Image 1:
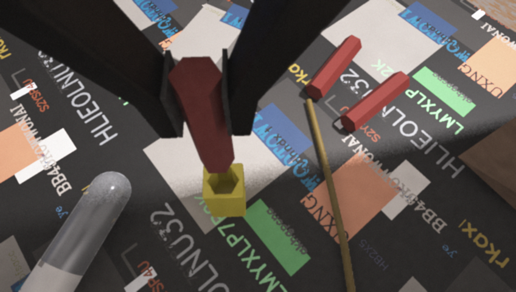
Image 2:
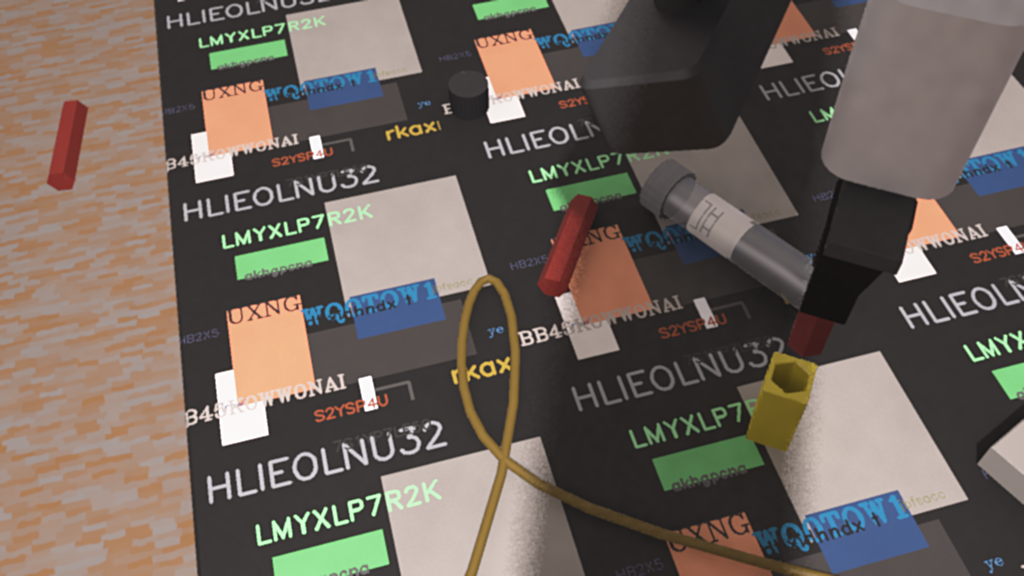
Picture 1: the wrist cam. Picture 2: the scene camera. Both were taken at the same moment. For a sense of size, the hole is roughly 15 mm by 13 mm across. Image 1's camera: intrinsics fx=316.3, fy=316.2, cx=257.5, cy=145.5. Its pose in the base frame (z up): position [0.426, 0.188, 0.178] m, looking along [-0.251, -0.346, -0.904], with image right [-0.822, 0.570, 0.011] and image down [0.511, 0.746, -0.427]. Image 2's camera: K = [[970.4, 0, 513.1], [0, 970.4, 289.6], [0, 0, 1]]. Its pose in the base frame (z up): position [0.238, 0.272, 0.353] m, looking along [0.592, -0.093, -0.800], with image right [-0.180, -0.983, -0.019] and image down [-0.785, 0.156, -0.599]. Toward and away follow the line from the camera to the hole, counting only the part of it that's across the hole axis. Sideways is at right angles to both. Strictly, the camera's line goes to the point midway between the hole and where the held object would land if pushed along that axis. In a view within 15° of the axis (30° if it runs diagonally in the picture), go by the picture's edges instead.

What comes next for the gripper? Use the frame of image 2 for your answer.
It's lined up and straight, so slide it straight in.
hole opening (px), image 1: (223, 180)
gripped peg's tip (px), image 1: (217, 159)
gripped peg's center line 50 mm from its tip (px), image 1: (197, 82)
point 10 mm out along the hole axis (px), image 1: (221, 172)
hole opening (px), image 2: (790, 376)
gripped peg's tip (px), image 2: (806, 342)
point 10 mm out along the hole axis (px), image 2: (796, 362)
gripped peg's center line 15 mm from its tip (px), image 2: (815, 318)
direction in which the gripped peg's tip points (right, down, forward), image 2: [0.02, 0.60, 0.80]
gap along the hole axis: 23.8 mm
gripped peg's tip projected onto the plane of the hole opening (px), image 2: (792, 377)
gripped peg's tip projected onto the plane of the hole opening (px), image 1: (223, 179)
